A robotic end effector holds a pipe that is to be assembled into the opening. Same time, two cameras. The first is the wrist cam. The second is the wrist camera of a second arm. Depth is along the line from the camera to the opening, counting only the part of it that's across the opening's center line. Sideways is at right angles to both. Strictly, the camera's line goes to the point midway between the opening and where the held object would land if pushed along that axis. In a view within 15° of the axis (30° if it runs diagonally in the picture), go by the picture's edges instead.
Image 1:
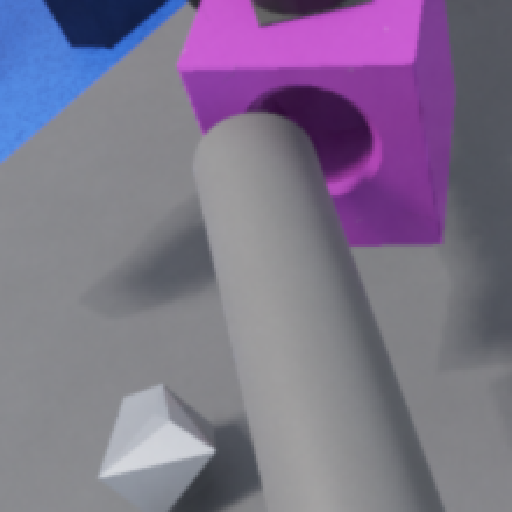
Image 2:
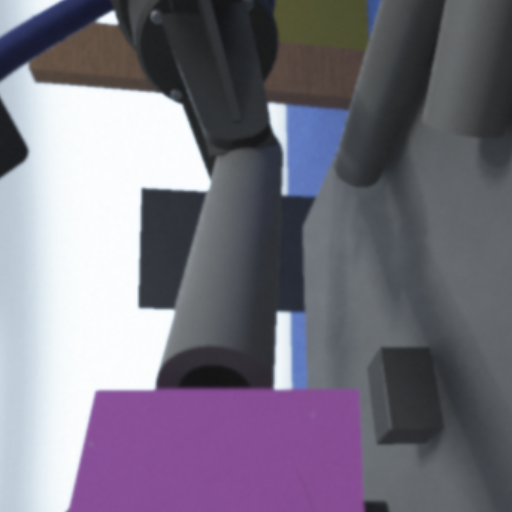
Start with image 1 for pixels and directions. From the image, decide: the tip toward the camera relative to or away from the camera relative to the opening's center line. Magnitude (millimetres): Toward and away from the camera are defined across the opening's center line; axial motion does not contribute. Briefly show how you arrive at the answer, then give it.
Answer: Image 1: tip at [256, 165], opening at [312, 143]
Image 2: tip at [215, 392], opening at [213, 434]
Let g be the gap along the axis, d the offset away from image 1's camera, and s the offset to the right in image 1
s ≈ -9.3 mm
In image 1 it looks 7.0 mm out along the axis: 0.65 g + 0.76 d + 0.03 s = 7.0
In image 2 it looks 8.2 mm out along the axis: 0.92 g + 0.22 d - 0.32 s = 8.2
Solving: g = 4.3 mm, d = 5.9 mm
Final answer: away, 5.9 mm
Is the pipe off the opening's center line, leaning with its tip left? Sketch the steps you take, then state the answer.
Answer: Tip at [256, 165]
50 mm back along its center line: [306, 338]
If it were straight, that would be at [201, 362]
The difference has a component of 95.4 px right
At about 6.26 px/mm, that's 95.4 / 6.26 = 15.2 mm
Its tail end leans asin(15.2 / 50) = 18° that way, so its tip points left
Final answer: yes
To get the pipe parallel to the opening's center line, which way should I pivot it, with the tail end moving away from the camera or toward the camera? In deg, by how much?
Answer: away, 11°
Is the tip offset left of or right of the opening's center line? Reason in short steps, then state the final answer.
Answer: Tip at [256, 165], opening at [312, 143]
Gap along the axis ≈ 4.3 mm
Pushed straight in, it lands at [260, 151]
Its miss has a component of 48.7 px left
Scale that way ≈ 5.22 px/mm
Offset = 48.7 / 5.22 = 9.3 mm
Final answer: left
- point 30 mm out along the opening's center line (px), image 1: [288, 250]
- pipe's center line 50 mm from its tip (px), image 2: [234, 265]
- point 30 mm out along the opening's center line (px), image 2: [225, 317]
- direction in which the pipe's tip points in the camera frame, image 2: [0.04, 0.61, -0.79]
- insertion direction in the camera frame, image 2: [0.00, 0.85, -0.53]
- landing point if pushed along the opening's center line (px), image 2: [213, 412]
